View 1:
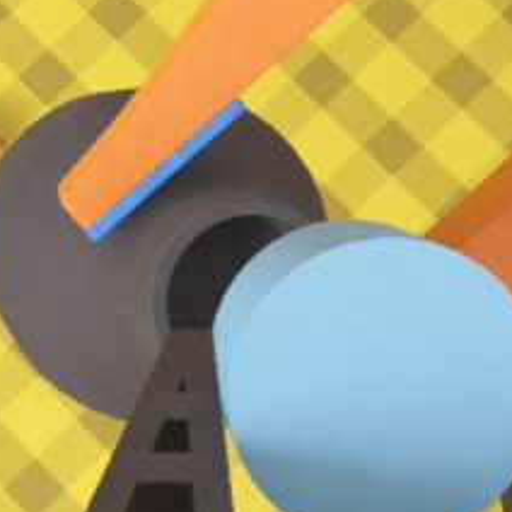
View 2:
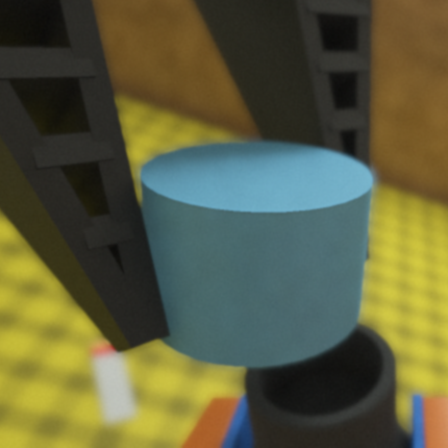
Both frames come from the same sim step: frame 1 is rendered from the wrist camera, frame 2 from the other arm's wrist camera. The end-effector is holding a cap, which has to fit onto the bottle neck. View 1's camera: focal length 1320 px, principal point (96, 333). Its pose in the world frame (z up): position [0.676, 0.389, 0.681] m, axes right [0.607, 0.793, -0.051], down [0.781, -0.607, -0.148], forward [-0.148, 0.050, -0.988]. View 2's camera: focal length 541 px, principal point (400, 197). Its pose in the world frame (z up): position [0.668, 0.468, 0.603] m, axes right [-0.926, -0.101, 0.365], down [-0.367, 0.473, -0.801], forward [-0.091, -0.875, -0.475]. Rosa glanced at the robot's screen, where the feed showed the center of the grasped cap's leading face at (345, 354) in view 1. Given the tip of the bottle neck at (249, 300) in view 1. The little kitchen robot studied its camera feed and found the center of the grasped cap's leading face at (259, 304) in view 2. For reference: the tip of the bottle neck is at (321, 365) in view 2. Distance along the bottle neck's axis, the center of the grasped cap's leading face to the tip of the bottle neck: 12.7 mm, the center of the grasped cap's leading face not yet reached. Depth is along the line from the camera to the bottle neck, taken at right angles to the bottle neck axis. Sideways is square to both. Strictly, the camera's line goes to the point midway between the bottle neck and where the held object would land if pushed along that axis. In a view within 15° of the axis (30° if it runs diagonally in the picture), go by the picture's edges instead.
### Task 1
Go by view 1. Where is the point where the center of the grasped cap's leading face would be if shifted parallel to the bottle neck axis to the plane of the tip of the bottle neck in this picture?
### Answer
(304, 334)

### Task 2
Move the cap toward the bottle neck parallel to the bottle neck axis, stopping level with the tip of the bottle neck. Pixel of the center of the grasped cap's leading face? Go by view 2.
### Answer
(270, 375)

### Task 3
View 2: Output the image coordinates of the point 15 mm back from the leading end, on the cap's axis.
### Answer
(262, 197)

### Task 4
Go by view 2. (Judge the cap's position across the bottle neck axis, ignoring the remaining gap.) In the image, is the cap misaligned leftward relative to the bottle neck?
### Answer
Yes

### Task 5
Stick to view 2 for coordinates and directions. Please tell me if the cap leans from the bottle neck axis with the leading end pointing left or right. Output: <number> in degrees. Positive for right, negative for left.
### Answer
-7.8

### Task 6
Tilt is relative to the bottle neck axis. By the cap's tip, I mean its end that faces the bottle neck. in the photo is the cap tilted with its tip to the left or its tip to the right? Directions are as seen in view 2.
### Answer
left

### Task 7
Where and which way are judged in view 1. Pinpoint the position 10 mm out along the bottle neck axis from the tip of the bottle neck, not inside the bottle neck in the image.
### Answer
(277, 313)

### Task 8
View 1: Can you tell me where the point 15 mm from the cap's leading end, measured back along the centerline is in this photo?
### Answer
(376, 387)

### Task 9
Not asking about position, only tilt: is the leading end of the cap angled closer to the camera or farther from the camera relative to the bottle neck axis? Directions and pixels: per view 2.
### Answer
Closer

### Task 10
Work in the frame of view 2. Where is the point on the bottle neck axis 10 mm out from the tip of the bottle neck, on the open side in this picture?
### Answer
(316, 310)

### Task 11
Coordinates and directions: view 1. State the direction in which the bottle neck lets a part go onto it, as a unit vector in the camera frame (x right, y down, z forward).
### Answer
[-0.16, -0.16, 0.97]
